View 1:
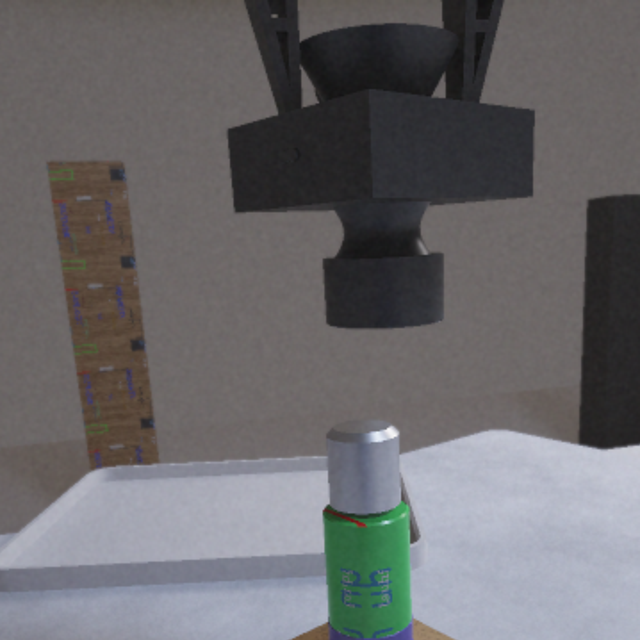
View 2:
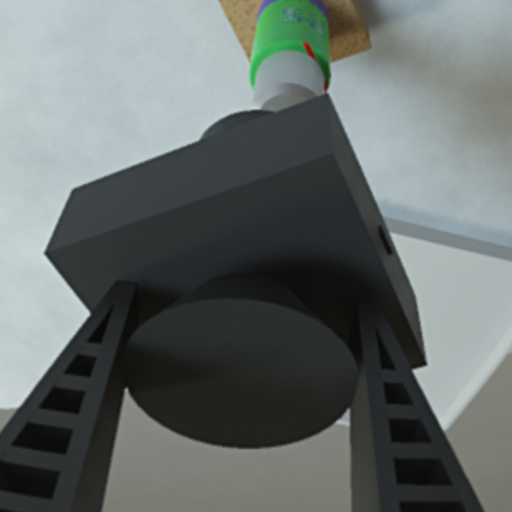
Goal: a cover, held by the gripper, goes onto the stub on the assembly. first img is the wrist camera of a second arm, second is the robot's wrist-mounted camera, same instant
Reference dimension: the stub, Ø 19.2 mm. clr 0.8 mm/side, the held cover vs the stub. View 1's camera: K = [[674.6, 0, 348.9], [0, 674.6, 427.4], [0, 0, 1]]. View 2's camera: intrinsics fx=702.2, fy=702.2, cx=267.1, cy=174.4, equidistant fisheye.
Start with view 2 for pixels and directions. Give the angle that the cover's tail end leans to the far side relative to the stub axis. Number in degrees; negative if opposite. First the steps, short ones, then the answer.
Leading end at (258,166)
50 mm back along its center line: (243,334)
If it were straight, that would be at (239,341)
The difference has a component of 7.4 px to the near side
At about 3.89 px/mm, that's 7.4 / 3.89 = 1.9 mm
Its tail end leans asin(1.9 / 50) = 2° that way, so its leading end points to the far side
Answer: -2
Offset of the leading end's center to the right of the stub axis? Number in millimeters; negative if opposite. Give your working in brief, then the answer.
Leading end at (258,166), stub at (287,119)
Gap along the axis ≈ 27.1 mm
Pushed straight on, it lands at (265,104)
Its miss has a component of 23.7 px left
Scale that way ≈ 3.94 px/mm
Offset = 23.7 / 3.94 = 6.0 mm
Answer: -6.0
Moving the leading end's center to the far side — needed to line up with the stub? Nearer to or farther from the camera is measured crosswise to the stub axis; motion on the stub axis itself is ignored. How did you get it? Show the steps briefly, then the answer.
View 2: leading end at (258,166), stub at (287,119)
View 1: leading end at (384,321), stub at (362,426)
Let g be the gap along the axis, d the offset away from view 2's camera, and s the offset to the right in view 2
s ≈ -6.0 mm
In view 2 it looks 10.7 mm out along the axis: 0.52 g + 0.85 d + 0.03 s = 10.7
In view 1 it looks 25.8 mm out along the axis: 0.97 g + 0.23 d - 0.05 s = 25.8
Solving: g = 27.2 mm, d = -3.8 mm
Answer: yes
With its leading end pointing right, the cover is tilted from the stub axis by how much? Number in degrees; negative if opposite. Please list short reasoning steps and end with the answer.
Leading end at (258,166)
50 mm back along its center line: (243,334)
If it were straight, that would be at (239,341)
The difference has a component of 3.3 px right
At about 6.06 px/mm, that's 3.3 / 6.06 = 0.5 mm
Its tail end leans asin(0.5 / 50) = 1° that way, so its leading end points left
Answer: -1
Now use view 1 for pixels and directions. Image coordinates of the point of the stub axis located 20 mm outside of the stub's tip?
(358,349)
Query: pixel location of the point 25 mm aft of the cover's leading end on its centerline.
(381,215)
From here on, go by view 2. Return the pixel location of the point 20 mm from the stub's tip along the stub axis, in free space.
(285,164)
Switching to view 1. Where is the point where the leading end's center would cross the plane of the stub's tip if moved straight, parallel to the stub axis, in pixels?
(388,427)
